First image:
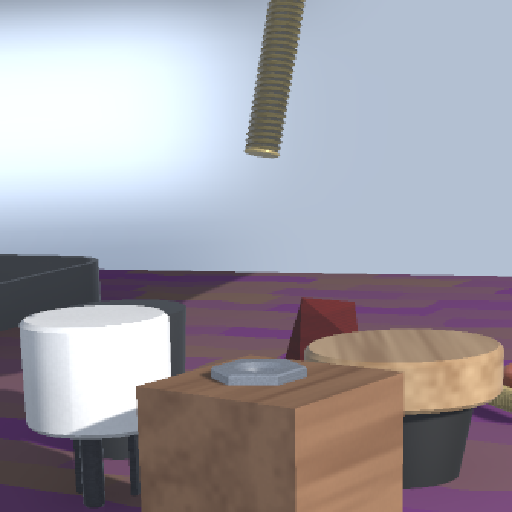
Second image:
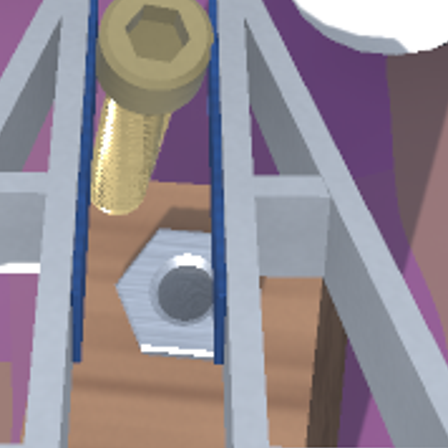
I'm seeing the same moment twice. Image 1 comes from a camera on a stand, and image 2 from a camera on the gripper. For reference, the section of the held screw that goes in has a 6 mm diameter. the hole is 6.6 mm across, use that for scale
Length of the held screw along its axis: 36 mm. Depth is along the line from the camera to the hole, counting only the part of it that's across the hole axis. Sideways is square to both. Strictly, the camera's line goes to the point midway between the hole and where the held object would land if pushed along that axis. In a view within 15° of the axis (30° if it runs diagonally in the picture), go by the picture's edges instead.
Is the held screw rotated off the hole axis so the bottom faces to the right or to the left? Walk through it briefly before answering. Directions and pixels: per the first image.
Bottom at [261, 154]
20 mm back along its center line: [282, 26]
If it were straight, that would be at [259, 21]
The difference has a component of 23.6 px to the right
At about 6.42 px/mm, that's 23.6 / 6.42 = 3.7 mm
Its upper end leans asin(3.7 / 20) = 11° that way, so its bottom points to the left
Answer: left
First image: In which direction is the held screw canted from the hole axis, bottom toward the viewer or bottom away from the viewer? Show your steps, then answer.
If it were straight, the held screw would be seen about 88° from end-on
It's seen about 99° from end-on
Its upper end leans 99 - 88 = 11° away from the viewer, so its bottom points toward the viewer
Answer: toward
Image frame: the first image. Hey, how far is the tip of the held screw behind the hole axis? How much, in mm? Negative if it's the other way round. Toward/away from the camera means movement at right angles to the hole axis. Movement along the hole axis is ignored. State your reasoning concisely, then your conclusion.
The first image: bottom at [261, 154], hole at [258, 366]
The second image: bottom at [116, 186], hole at [185, 290]
Let g be the gap along the axis, d the offset away from the first image's camera, and s the offset to the right in the first image
s ≈ 1.1 mm
In the first image it looks 33.7 mm out along the axis: 0.98 g + 0.19 d = 33.7
In the second image it looks -2.6 mm across the axis (right is positive): 0.99 d + 0.15 s = -2.6
Solving: g = 34.9 mm, d = -2.8 mm
Answer: -2.8
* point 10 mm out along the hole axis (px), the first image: [257, 307]
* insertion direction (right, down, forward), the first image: [0.05, 0.95, 0.29]
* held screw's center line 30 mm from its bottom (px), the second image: [149, 63]
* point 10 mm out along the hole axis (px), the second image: [172, 257]
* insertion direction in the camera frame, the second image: [0.14, 0.54, 0.83]
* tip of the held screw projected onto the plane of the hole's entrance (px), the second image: [168, 310]
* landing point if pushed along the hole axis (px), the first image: [265, 369]
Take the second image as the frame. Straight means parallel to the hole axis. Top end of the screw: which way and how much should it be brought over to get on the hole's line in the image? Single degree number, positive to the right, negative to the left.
-13°
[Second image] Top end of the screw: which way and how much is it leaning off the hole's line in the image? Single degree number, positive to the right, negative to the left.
13°
